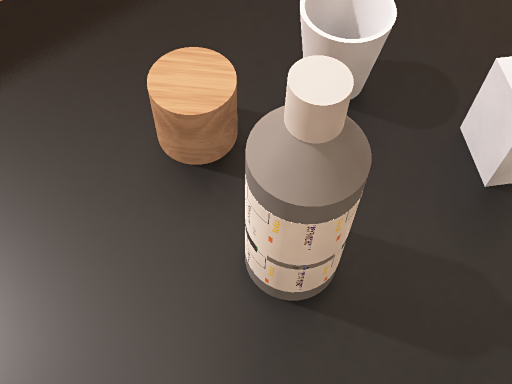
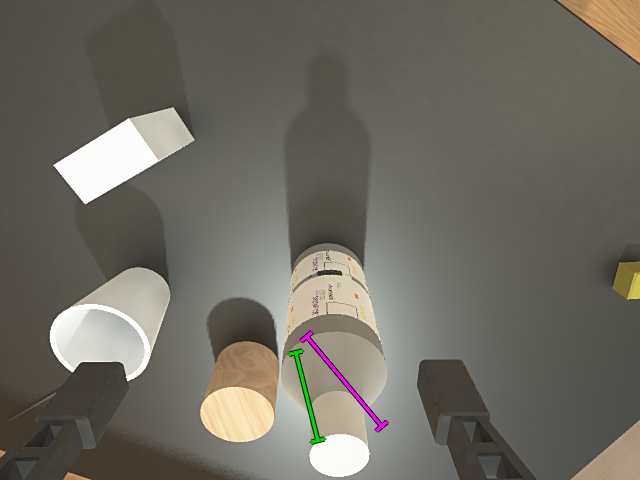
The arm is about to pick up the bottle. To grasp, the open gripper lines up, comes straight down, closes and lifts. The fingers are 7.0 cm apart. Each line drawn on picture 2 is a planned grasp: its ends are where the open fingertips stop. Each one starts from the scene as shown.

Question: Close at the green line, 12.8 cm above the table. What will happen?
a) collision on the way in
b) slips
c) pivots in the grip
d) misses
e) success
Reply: a

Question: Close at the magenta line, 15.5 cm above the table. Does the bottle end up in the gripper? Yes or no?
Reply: No
